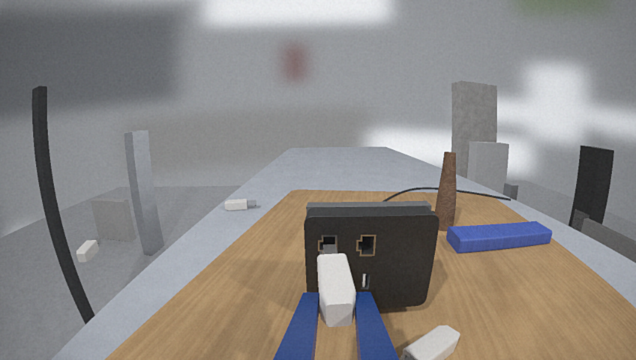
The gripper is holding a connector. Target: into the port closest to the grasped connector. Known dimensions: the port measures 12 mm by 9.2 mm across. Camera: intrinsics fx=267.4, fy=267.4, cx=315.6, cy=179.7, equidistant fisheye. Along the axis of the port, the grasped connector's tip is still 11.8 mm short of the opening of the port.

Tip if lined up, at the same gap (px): (328, 255)
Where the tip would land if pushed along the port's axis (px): (330, 244)

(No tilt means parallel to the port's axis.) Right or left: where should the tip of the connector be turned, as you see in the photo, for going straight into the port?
right

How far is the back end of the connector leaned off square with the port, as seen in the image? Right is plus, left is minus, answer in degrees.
6°
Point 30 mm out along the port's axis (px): (327, 272)
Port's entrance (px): (329, 245)

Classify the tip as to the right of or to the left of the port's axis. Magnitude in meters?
0.0004 m right
